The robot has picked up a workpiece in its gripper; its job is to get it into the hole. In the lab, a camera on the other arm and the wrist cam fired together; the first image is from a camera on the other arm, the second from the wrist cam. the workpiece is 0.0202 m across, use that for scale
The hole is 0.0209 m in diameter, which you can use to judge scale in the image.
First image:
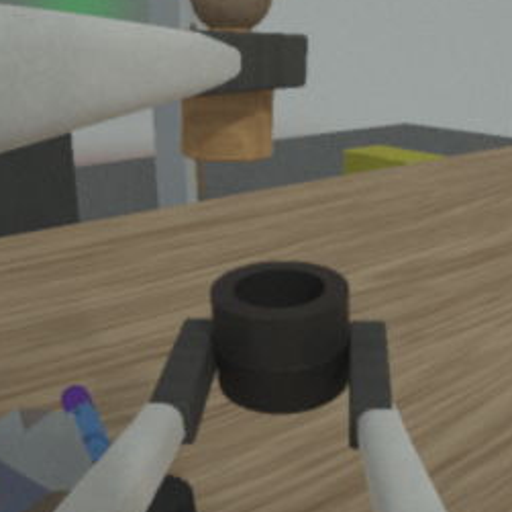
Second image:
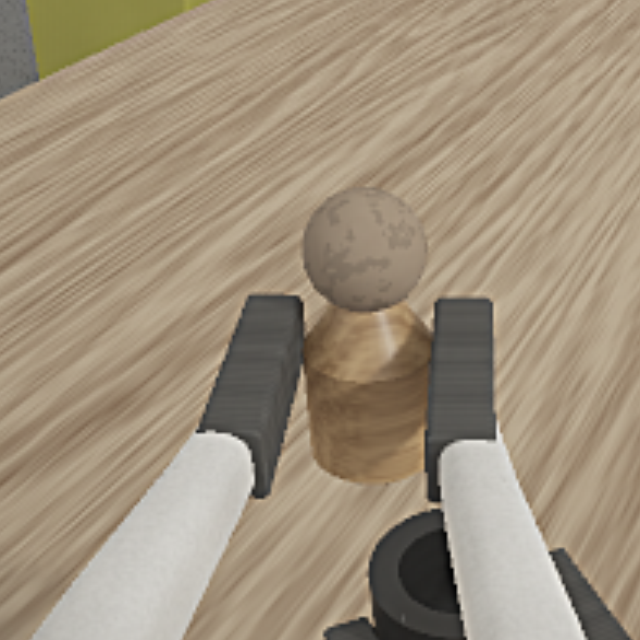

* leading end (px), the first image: [226, 154]
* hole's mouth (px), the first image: [279, 287]
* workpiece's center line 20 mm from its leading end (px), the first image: [228, 63]
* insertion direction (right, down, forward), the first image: [0.00, 0.96, 0.28]
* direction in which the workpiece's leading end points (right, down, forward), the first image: [-0.05, 0.98, 0.20]
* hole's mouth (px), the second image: [458, 568]
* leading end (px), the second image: [374, 447]
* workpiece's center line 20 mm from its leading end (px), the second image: [368, 340]
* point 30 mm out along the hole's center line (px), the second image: [453, 444]
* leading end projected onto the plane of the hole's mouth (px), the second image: [386, 568]
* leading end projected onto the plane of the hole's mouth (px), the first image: [233, 277]

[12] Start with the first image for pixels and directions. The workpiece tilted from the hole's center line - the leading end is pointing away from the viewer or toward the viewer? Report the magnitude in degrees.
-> 4 deg toward

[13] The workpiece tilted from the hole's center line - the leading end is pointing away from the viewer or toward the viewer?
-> toward

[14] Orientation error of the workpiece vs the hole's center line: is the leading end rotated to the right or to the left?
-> left

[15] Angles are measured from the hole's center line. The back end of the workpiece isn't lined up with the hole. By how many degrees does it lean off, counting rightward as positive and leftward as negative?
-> +3°

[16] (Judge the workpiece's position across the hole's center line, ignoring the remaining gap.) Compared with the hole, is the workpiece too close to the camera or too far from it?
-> Too far
